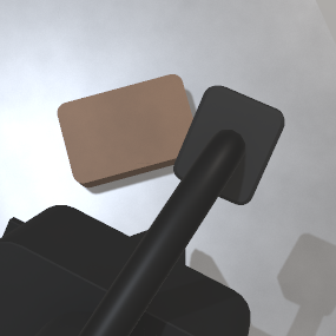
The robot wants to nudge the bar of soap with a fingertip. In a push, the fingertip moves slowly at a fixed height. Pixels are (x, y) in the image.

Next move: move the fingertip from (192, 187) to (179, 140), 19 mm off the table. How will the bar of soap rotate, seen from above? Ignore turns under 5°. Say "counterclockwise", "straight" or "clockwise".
counterclockwise

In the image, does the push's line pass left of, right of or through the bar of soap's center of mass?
Right of it

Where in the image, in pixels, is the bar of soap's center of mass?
(129, 131)

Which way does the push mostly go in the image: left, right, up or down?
up
